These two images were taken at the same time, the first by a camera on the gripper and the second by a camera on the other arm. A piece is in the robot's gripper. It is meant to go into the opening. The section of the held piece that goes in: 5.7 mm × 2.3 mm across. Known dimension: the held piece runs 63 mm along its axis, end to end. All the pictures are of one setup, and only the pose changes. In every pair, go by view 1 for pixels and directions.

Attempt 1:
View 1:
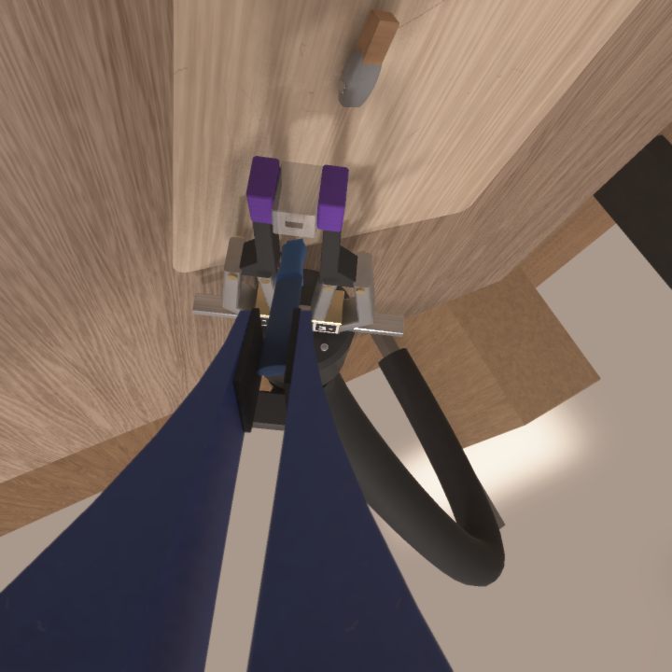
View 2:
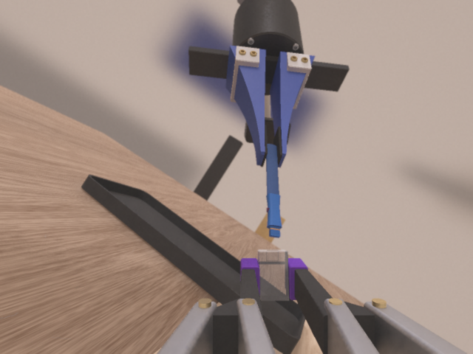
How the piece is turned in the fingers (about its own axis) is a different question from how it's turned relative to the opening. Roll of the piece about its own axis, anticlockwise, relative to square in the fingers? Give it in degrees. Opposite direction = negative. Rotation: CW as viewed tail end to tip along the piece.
+10.6
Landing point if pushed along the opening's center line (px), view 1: [298, 226]

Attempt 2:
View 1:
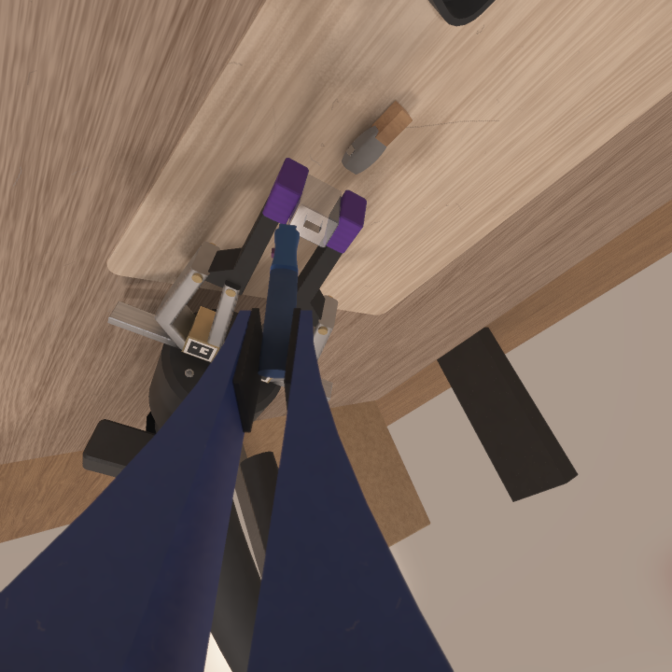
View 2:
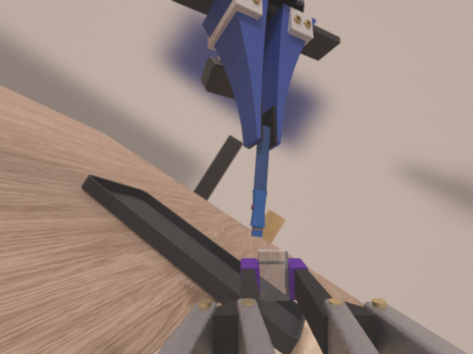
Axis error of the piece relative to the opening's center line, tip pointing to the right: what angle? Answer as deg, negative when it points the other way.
-5.1
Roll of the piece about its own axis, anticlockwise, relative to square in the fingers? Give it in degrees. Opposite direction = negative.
-8.9
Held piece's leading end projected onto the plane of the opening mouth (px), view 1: [290, 216]

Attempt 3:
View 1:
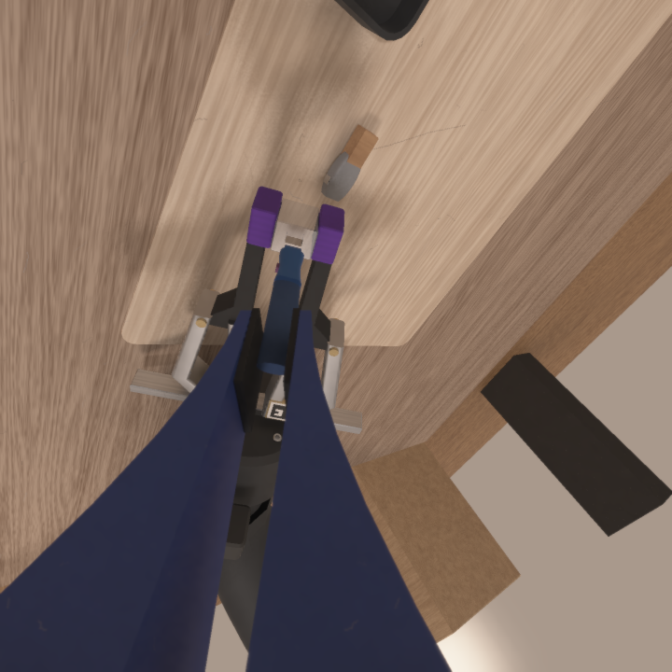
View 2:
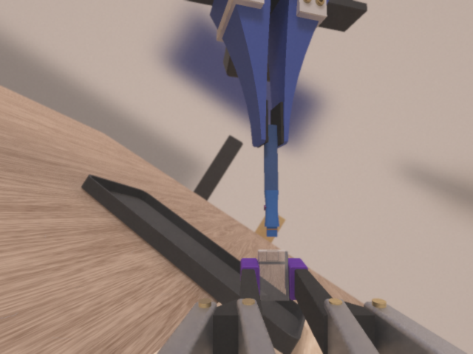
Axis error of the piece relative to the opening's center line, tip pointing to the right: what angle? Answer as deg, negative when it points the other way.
-0.3
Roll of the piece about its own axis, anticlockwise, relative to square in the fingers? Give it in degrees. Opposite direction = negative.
-16.1
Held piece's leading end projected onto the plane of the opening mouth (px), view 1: [294, 241]
